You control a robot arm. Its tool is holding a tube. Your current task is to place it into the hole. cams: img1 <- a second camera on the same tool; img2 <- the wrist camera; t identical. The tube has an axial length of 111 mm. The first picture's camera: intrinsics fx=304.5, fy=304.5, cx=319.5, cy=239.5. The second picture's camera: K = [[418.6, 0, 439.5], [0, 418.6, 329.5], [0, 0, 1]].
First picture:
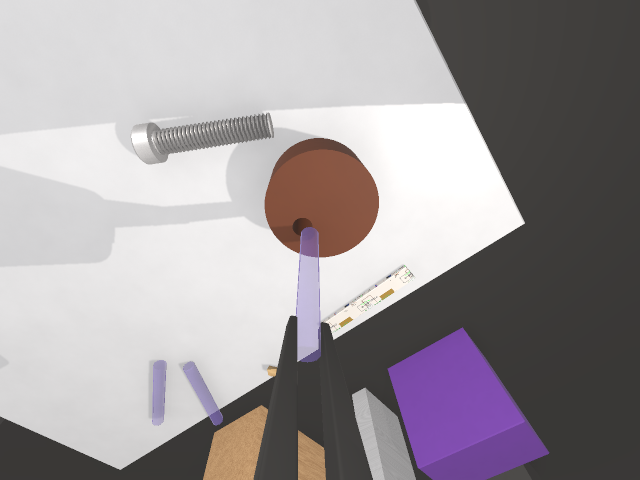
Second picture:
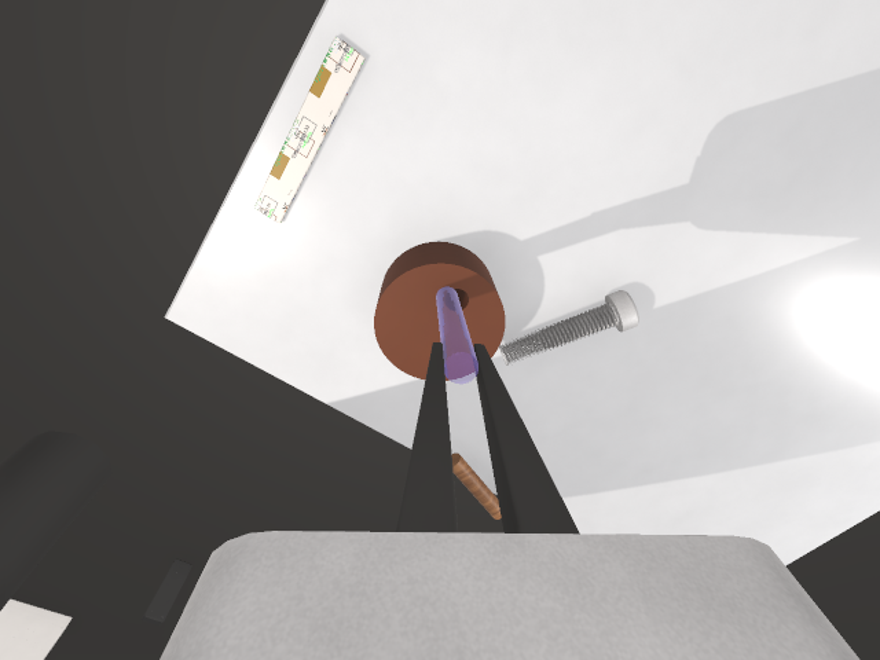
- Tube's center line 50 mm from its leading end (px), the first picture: x=308, y=274
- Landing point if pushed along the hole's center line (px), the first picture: x=309, y=232
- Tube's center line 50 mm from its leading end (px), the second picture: x=451, y=321
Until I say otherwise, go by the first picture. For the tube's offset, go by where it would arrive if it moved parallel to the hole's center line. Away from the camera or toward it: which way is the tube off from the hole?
away
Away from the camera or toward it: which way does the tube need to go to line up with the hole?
toward
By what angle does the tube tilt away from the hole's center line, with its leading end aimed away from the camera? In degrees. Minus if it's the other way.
-7
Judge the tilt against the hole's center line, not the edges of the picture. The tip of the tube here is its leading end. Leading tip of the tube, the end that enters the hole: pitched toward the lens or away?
Toward the lens
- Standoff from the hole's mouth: 2.5 mm
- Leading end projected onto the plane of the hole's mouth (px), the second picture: x=446, y=295
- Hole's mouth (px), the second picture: x=456, y=300
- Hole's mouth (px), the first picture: x=302, y=227
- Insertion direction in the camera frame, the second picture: [-0.03, -0.46, 0.89]
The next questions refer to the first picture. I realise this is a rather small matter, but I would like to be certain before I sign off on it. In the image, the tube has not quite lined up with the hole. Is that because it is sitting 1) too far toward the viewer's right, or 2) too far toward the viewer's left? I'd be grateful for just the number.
1
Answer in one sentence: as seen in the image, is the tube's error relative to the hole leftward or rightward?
Its error is rightward.
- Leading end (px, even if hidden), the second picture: x=446, y=296
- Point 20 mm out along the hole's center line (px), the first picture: x=302, y=238
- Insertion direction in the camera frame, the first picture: [-0.06, -0.46, 0.89]
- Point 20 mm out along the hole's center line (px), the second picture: x=458, y=312
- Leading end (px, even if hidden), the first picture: x=309, y=233
